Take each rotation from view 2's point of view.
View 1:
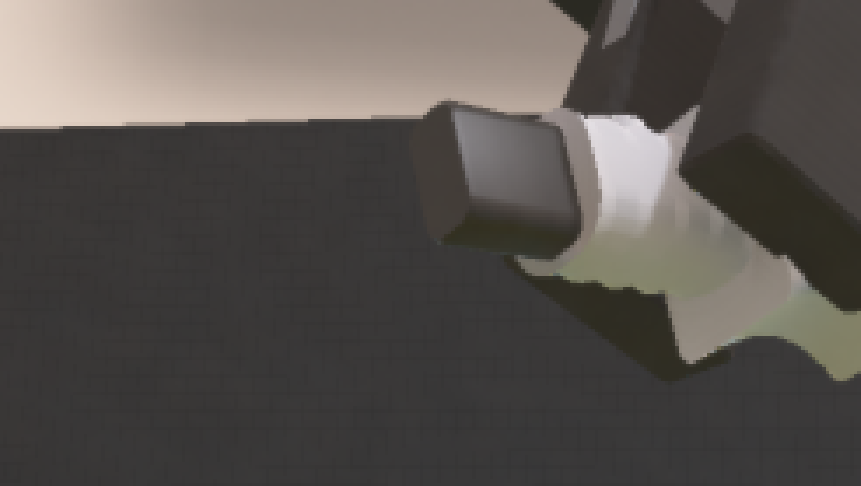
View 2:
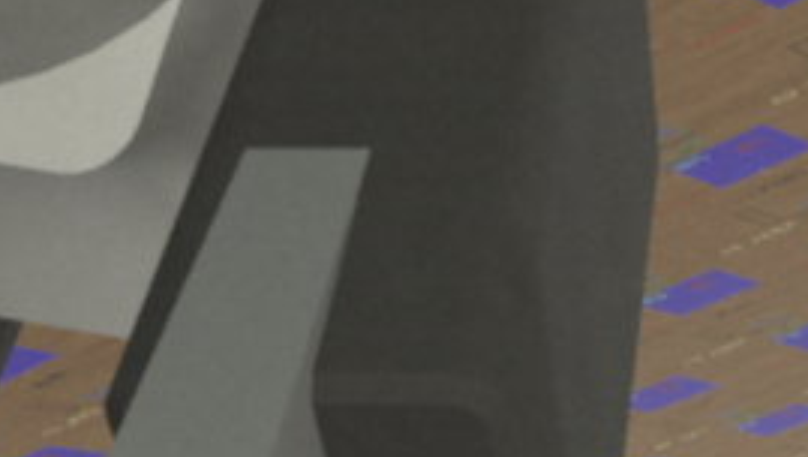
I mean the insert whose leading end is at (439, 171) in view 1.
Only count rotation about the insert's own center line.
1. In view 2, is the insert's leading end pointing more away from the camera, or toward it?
Away
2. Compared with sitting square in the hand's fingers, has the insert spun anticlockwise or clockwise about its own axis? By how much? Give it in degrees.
10° clockwise
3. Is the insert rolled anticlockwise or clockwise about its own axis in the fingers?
Clockwise
